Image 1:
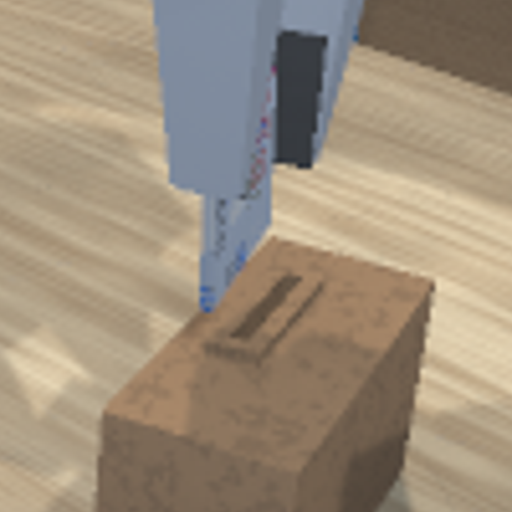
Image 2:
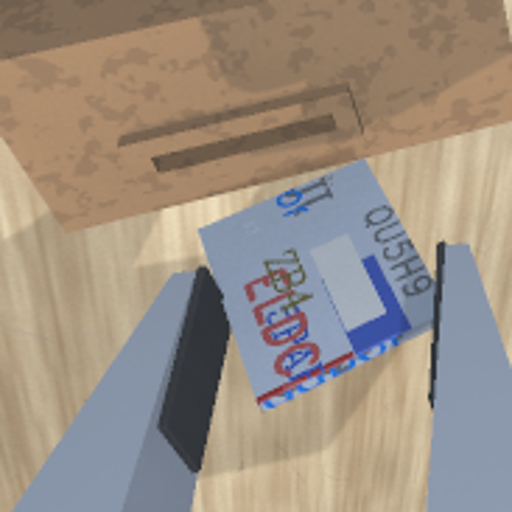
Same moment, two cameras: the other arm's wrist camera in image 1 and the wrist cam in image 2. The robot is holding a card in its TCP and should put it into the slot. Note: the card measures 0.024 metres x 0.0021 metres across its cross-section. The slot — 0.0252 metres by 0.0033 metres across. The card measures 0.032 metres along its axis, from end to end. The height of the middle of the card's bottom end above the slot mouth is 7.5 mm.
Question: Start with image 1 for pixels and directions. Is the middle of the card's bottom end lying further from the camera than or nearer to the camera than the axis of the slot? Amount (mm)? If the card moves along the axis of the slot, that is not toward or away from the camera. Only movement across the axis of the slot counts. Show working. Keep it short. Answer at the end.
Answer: Image 1: leading end at (236, 267), slot at (267, 305)
Image 2: leading end at (284, 197), slot at (246, 143)
Let g be the gap along the axis, d the offset away from image 1's camera, and s the offset to the right in image 1
s ≈ -5.8 mm
In image 1 it looks 5.6 mm out along the axis: 0.88 g + 0.47 d + 0.01 s = 5.6
In image 2 it looks 4.9 mm across the axis (right is positive): -0.82 d - 0.58 s = 4.9
Solving: g = 7.4 mm, d = -1.9 mm
Final answer: Nearer, 1.9 mm
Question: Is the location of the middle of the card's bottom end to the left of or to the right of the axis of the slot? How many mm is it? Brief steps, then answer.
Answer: Leading end at (236, 267), slot at (267, 305)
Gap along the axis ≈ 7.5 mm
Pushed straight in, it lands at (232, 307)
Its miss has a component of 34.9 px to the left
Scale that way ≈ 6.03 px/mm
Offset = 34.9 / 6.03 = 5.8 mm
Final answer: Left, 5.8 mm
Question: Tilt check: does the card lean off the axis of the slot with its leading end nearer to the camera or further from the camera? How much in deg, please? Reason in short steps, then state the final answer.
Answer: If it were straight, the card would be seen about 63° from end-on
It's seen about 49° from end-on
Its rear end leans 63 - 49 = 14° nearer to the camera, so its leading end points further from the camera
Final answer: Further, 14°
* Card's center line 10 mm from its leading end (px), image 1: (237, 219)
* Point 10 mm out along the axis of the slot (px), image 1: (273, 251)
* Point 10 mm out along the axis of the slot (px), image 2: (247, 193)
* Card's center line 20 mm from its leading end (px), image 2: (328, 292)
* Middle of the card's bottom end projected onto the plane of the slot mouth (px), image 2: (282, 160)
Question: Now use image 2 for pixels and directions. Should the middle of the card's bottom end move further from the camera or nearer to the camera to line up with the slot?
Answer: Nearer
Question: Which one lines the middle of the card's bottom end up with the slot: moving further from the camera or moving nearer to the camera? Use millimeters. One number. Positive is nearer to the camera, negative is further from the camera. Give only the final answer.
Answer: +3.7
